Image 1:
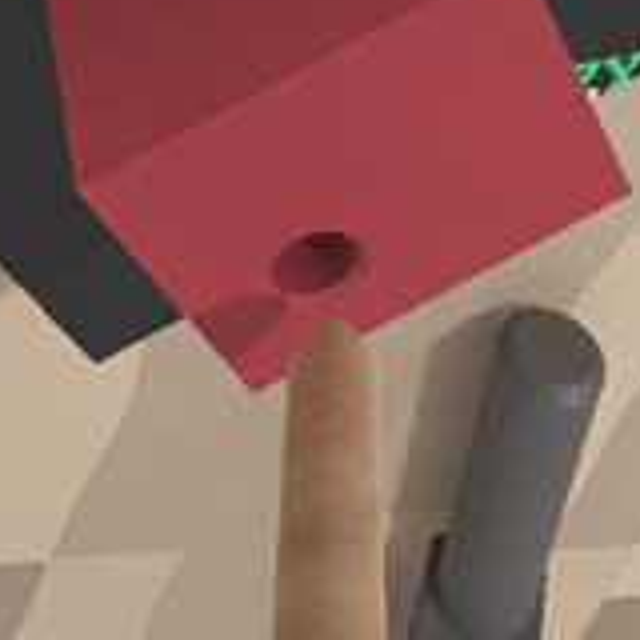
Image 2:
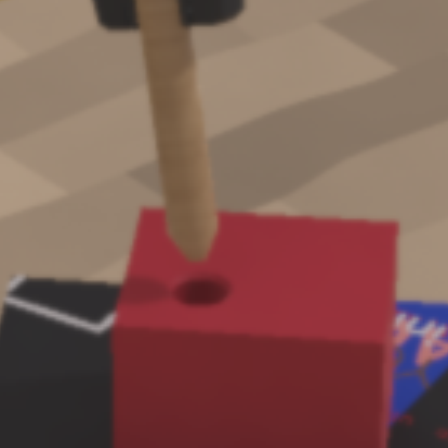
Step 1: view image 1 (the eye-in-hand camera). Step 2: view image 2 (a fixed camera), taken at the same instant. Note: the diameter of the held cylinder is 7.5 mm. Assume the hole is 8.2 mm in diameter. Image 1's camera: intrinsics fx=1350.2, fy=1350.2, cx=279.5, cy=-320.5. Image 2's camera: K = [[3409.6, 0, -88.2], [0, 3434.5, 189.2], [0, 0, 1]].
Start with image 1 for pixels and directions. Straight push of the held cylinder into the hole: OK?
No. Tilt the held cylinder's back end 14° right and 17° to the far side, pivoting on its leading end. Shift the held cylinder 0.8 mm to the near side. Then guide it straight in.
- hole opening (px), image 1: (316, 270)
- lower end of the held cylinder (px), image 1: (334, 331)
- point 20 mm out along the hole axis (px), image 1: (389, 492)
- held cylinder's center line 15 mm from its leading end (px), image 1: (331, 478)
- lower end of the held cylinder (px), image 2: (197, 259)
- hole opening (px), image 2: (199, 288)
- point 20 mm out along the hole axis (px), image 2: (200, 172)
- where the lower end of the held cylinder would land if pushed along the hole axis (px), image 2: (197, 291)
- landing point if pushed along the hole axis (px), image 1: (316, 277)

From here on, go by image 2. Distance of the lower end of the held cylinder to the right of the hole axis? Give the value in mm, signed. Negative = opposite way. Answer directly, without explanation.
-0.4

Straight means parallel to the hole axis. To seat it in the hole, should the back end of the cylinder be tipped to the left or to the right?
right

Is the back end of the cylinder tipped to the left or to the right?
left
